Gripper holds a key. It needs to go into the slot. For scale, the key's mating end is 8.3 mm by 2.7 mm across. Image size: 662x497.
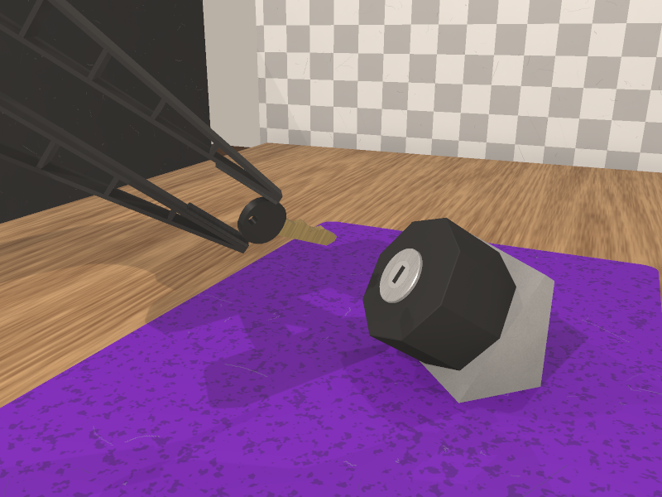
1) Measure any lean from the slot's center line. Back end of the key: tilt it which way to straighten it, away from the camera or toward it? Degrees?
Away from the camera, 20°

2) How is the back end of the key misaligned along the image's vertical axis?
Tilted down

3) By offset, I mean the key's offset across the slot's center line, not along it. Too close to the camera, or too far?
Too close.

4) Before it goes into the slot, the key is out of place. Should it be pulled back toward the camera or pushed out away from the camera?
Pushed out

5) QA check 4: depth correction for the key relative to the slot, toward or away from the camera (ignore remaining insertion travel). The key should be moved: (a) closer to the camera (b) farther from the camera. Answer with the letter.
b
